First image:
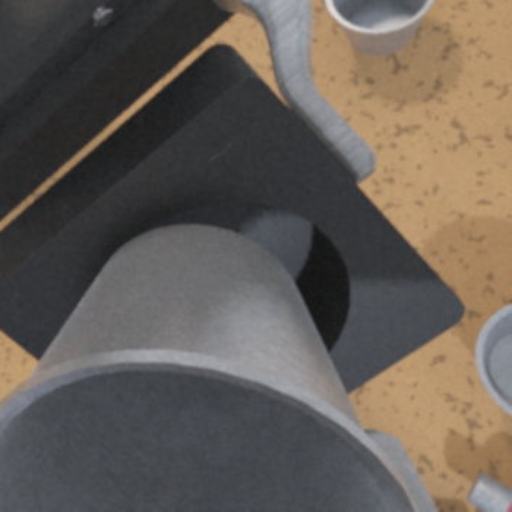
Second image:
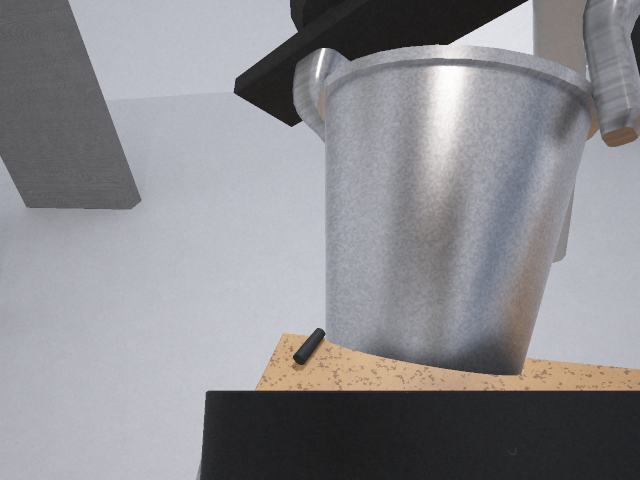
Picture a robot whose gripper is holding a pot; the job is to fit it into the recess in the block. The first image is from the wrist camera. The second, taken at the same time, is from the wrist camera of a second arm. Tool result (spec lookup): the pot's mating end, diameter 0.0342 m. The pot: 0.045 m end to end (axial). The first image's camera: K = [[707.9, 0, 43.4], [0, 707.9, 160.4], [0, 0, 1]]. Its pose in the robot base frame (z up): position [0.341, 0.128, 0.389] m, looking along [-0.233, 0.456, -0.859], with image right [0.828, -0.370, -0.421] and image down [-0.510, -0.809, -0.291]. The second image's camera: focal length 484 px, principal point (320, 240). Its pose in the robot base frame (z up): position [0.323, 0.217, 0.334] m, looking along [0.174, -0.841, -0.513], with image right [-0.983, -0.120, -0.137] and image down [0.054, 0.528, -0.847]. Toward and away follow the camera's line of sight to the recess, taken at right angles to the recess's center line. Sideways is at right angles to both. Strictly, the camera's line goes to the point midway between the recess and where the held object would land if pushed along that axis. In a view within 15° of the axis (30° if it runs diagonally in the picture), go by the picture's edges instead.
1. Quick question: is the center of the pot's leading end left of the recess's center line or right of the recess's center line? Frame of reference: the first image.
Left
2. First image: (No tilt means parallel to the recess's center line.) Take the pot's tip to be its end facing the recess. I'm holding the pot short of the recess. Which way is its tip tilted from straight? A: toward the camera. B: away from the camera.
B
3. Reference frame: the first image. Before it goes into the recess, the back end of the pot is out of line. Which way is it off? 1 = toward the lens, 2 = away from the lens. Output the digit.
1
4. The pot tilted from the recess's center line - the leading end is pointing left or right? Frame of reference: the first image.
Right
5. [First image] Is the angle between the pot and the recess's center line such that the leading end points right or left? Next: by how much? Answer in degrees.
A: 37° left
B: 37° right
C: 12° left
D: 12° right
D
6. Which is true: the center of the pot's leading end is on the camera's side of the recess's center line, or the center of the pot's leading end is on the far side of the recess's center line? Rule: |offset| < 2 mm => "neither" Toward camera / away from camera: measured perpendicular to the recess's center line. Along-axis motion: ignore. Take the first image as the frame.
Camera's side
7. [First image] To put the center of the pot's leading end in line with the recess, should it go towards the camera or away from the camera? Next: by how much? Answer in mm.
6.3 mm away
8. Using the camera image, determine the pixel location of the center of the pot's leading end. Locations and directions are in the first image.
(194, 315)
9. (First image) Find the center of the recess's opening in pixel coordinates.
(222, 312)
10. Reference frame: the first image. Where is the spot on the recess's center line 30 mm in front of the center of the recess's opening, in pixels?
(272, 445)
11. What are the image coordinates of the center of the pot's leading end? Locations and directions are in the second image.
(419, 353)
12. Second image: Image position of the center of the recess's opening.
(404, 390)
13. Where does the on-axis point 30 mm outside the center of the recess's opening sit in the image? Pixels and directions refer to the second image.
(397, 240)
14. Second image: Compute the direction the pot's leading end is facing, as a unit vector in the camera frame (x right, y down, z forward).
[-0.15, 0.98, -0.11]
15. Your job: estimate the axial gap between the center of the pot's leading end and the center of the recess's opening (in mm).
6.3
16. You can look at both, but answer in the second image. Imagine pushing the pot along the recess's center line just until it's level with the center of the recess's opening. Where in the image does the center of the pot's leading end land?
(421, 390)
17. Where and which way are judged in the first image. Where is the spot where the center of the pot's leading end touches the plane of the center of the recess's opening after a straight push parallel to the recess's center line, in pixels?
(187, 293)
